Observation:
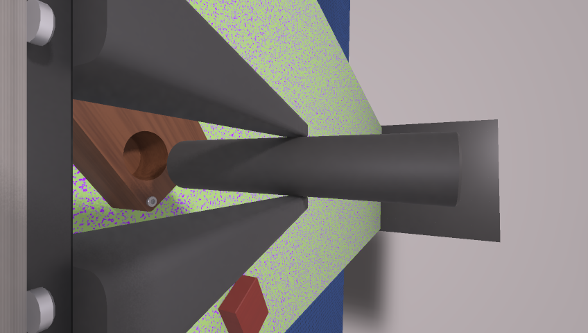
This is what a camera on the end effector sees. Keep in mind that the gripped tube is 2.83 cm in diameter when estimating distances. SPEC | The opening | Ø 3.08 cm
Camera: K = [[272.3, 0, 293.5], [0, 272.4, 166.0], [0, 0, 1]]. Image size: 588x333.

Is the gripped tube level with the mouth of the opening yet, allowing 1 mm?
no
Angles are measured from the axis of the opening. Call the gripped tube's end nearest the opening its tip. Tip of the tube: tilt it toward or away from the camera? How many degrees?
Toward, 1.8°
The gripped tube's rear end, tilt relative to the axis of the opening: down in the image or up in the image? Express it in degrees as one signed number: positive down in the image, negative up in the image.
0.7
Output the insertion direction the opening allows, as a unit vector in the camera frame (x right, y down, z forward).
[-0.91, 0.00, 0.40]
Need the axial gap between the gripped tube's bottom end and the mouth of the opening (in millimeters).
27.5 mm
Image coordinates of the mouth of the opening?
(147, 155)
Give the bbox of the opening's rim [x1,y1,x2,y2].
[123, 131, 167, 180]
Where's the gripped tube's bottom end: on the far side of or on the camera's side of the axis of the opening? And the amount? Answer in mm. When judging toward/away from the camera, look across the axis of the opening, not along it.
far side, 4.8 mm
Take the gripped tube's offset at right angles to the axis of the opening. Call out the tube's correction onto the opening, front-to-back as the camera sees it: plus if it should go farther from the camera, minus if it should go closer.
-4.8 mm
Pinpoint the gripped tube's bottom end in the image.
(187, 164)
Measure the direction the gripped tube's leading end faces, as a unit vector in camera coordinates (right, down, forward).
[-0.90, -0.02, 0.43]
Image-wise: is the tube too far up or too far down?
Too far down
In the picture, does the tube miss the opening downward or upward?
It misses downward in the picture.
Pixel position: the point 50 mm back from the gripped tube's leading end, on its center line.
(257, 165)
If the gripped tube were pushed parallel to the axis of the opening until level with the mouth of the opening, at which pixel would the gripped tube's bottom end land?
(154, 164)
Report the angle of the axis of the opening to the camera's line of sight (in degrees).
37.9°
